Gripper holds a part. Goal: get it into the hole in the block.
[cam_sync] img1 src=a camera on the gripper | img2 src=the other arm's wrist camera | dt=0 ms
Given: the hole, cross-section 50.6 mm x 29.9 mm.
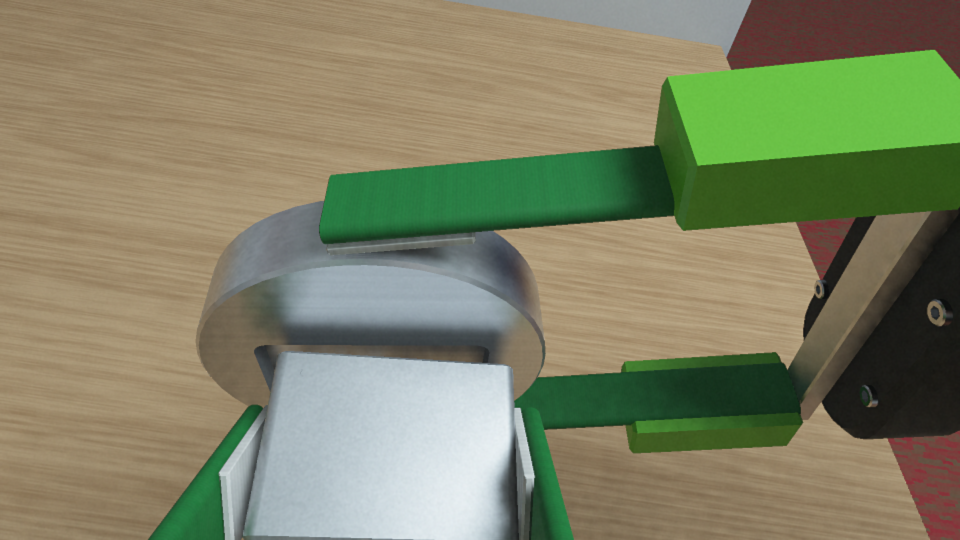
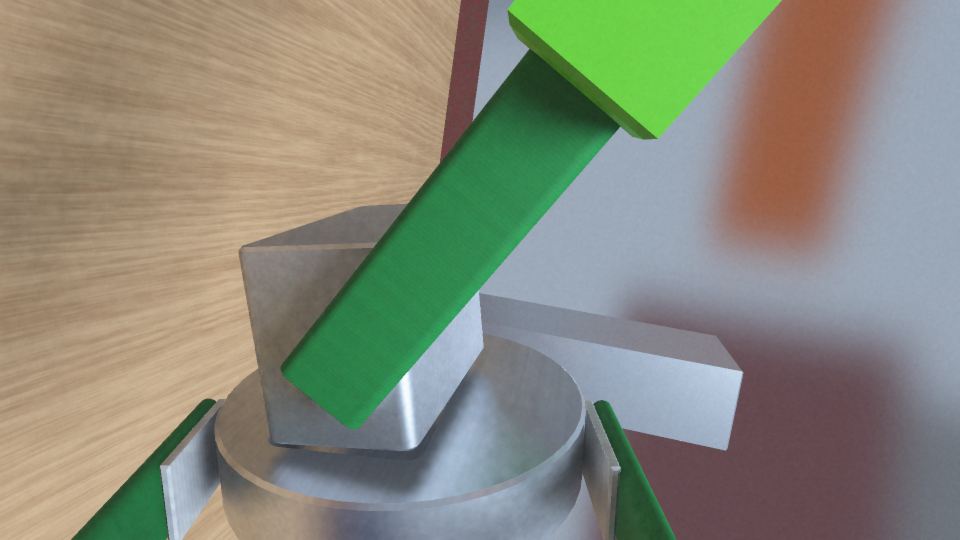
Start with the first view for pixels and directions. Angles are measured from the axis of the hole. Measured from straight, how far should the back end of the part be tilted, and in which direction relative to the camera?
5.5°, toward the camera
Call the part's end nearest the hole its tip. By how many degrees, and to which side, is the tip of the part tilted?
1.6° to the right
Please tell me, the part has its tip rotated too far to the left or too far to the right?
Too far to the right.
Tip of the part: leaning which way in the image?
Right
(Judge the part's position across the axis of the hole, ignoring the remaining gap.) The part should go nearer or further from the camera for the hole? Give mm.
Further, 3.7 mm.
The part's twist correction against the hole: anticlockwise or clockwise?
The twist correction is anticlockwise.
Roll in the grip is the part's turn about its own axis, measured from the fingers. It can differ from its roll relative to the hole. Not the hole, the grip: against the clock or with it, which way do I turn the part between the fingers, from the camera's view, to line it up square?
against
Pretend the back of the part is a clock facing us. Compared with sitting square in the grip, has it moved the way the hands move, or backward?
It has moved the way the hands move, 6.6°.
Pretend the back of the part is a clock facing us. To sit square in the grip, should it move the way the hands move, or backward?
It should move backward, 6.6°.
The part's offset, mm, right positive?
4.5 mm
